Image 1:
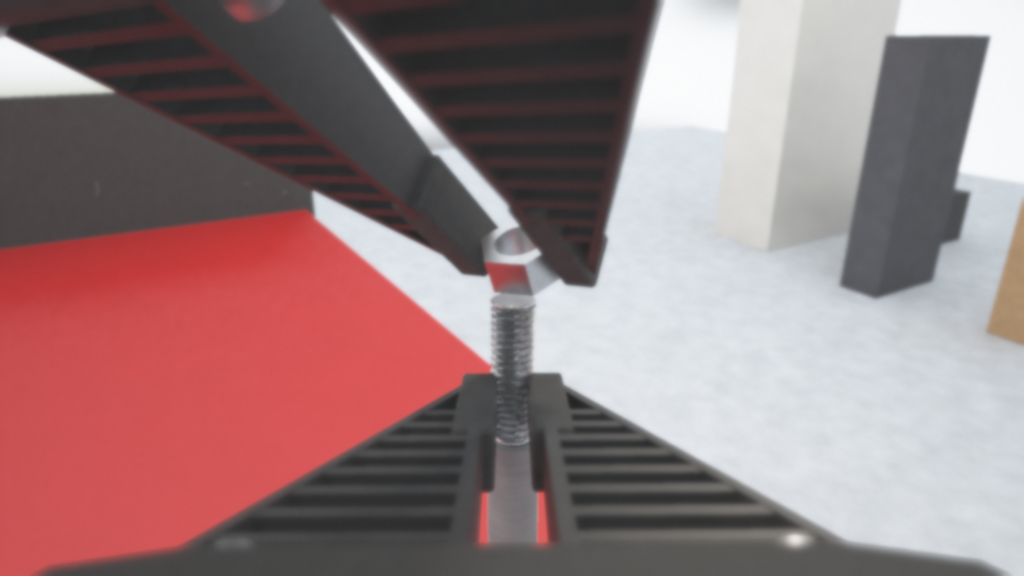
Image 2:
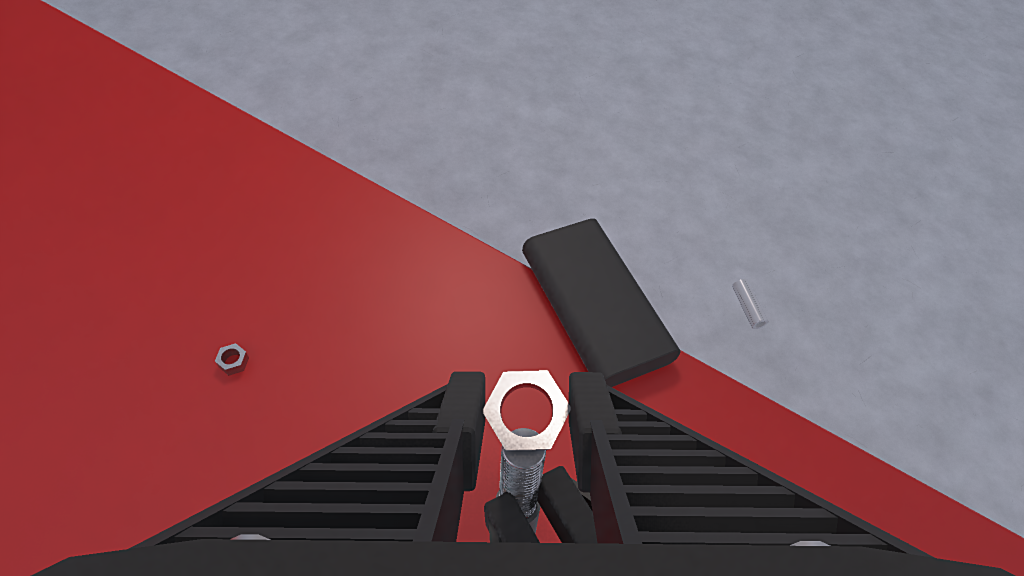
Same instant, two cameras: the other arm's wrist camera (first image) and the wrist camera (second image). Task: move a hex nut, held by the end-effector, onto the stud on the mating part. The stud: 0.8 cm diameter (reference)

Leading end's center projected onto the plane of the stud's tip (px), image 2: x=525, y=421
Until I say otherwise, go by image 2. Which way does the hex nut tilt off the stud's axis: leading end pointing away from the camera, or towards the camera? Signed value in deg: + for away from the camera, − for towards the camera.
23
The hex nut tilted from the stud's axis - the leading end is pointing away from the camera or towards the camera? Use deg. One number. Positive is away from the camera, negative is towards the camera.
23
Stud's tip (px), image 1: x=513, y=298
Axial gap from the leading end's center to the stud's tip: 3 mm
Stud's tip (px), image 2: x=524, y=447
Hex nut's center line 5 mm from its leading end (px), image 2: x=526, y=410
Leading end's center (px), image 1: x=528, y=272
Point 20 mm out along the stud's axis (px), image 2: x=530, y=390
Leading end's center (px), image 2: x=526, y=412
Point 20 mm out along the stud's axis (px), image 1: x=513, y=180
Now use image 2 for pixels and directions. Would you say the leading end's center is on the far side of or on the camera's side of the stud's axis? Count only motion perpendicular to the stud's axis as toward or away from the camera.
Far side
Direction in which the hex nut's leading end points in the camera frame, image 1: [0.23, 0.78, 0.58]
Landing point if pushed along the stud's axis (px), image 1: x=528, y=291
